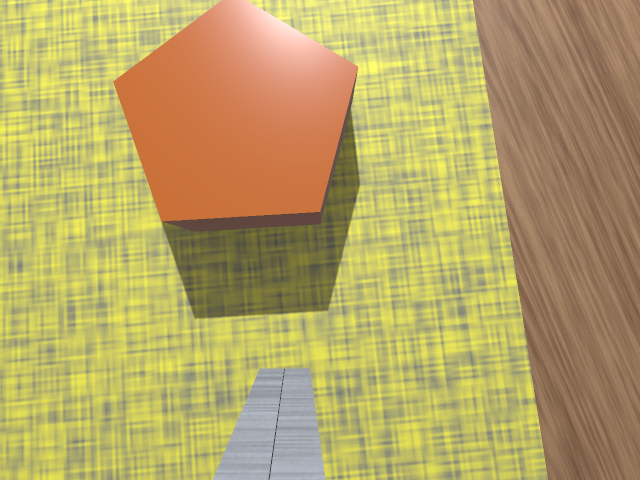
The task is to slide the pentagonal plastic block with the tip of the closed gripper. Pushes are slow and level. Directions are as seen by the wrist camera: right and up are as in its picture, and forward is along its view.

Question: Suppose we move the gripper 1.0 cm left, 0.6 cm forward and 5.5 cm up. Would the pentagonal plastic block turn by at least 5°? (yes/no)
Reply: no

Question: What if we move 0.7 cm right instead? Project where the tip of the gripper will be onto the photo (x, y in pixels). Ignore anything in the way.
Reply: (313, 387)
